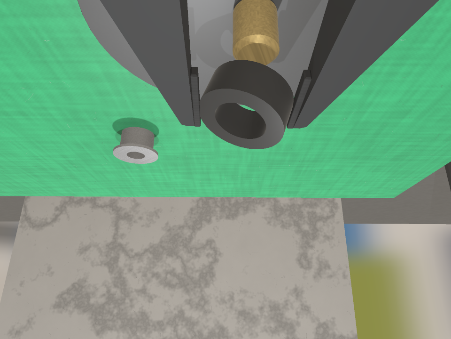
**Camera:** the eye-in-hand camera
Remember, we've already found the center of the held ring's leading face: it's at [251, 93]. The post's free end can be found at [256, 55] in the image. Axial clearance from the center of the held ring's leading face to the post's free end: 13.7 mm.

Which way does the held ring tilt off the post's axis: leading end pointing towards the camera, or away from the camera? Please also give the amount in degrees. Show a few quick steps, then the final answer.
Leading end at [251, 93]
10 mm back along its center line: [243, 113]
If it were straight, that would be at [252, 116]
The difference has a component of 2.1 px towards the camera
At about 1.4 px/mm, that's 2.1 / 1.4 = 1.5 mm
Its rear end leans asin(1.5 / 10) = 9° that way, so its leading end points away from the camera
Answer: away, 9°
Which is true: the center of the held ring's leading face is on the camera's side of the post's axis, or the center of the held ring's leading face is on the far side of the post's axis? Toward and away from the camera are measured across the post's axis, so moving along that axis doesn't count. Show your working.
Leading end at [251, 93], post at [256, 55]
Gap along the axis ≈ 13.7 mm
Pushed straight on, it lands at [251, 64]
Its miss has a component of 8.0 px away from the camera
Scale that way ≈ 1.71 px/mm
Offset = 8.0 / 1.71 = 4.7 mm
Answer: far side
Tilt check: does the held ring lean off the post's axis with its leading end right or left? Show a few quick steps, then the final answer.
Leading end at [251, 93]
10 mm back along its center line: [243, 113]
If it were straight, that would be at [252, 116]
The difference has a component of 8.5 px left
At about 2.72 px/mm, that's 8.5 / 2.72 = 3.1 mm
Its rear end leans asin(3.1 / 10) = 18° that way, so its leading end points right
Answer: right
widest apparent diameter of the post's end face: 36 px
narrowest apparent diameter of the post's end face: 24 px
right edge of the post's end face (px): [274, 54]
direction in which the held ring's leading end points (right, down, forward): [0.34, -0.82, 0.46]
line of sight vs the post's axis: 50°
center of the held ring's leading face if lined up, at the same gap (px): [256, 86]
